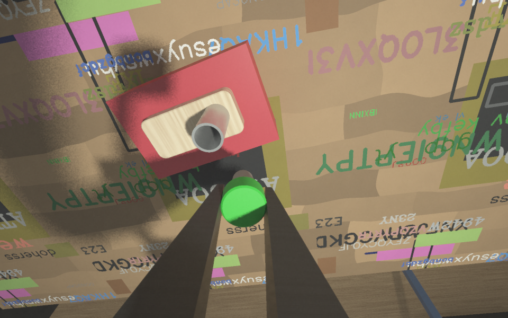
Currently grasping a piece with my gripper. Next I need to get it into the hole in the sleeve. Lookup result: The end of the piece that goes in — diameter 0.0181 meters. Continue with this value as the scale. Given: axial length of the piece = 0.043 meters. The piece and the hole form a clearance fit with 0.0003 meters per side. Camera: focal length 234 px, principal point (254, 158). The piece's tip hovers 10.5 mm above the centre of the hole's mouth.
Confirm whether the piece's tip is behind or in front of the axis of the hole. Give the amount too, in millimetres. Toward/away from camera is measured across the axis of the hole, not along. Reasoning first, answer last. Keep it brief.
Tip at (242, 179), hole at (207, 138)
Gap along the axis ≈ 10.5 mm
Pushed straight in, it lands at (243, 171)
Its miss has a component of 25.1 px away from the viewer
Scale that way ≈ 1.2 px/mm
Offset = 25.1 / 1.2 = 20.9 mm
So: Behind, 20.9 mm
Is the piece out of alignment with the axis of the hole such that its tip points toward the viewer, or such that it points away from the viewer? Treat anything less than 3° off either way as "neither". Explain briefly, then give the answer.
Tip at (242, 179)
30 mm back along its center line: (243, 197)
If it were straight, that would be at (240, 208)
The difference has a component of 9.6 px toward the viewer
At about 1.31 px/mm, that's 9.6 / 1.31 = 7.3 mm
Its rear end leans asin(7.3 / 30) = 14° that way, so its tip points away from the viewer
So: Away
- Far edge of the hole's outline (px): (205, 149)
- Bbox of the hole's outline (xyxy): [194, 125, 221, 149]
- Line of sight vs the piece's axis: 21°
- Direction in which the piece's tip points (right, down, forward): [-0.06, -0.27, 0.96]
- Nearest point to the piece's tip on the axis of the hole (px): (204, 144)
